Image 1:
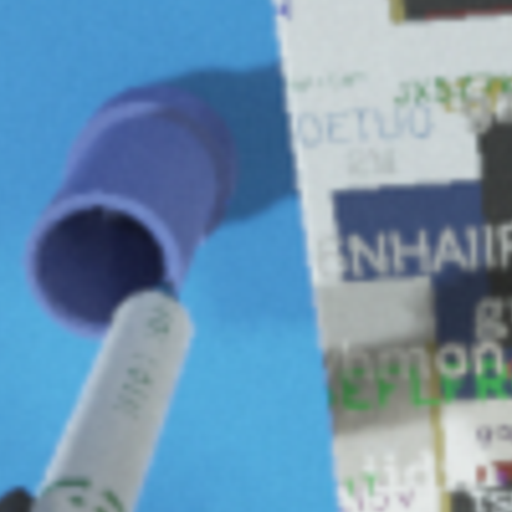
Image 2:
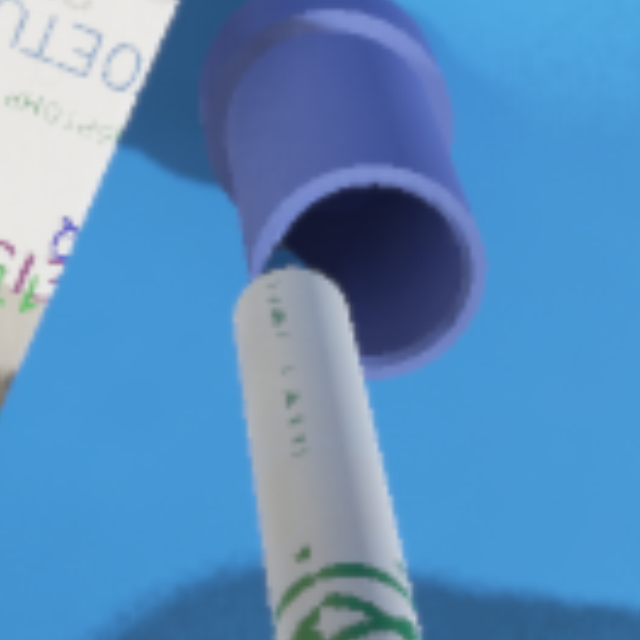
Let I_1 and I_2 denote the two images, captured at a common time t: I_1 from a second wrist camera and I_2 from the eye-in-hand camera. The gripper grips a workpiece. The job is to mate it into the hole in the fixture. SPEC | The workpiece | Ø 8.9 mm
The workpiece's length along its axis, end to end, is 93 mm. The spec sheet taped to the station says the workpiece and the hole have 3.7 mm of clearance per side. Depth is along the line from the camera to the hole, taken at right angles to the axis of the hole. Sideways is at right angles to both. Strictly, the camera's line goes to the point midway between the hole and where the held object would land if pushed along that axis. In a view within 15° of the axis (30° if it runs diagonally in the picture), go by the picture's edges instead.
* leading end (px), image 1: [171, 282]
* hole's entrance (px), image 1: [102, 268]
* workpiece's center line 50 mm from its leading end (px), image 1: [92, 487]
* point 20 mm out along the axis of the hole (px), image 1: [68, 335]
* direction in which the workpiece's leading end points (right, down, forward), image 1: [0.18, -0.51, 0.84]
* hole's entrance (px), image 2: [369, 276]
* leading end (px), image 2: [278, 247]
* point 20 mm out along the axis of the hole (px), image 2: [399, 385]
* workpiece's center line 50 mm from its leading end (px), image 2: [335, 571]
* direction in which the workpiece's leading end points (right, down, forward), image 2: [-0.17, -0.56, 0.81]
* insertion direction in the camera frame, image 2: [-0.18, -0.56, 0.81]
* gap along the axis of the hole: 0.0041 m
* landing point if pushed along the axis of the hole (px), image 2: [274, 226]
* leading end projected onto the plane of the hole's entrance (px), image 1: [176, 270]
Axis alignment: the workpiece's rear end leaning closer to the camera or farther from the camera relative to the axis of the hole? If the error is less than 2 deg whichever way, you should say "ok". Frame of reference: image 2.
ok
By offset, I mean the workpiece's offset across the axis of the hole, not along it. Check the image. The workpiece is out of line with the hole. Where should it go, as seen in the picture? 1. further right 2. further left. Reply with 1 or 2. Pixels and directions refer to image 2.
1
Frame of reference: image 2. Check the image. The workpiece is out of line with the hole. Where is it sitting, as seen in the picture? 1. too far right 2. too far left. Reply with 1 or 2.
2
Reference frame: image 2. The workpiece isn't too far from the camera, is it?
No, it isn't.
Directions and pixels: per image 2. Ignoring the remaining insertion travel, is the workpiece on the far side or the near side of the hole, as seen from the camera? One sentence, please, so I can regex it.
It is on the near side.
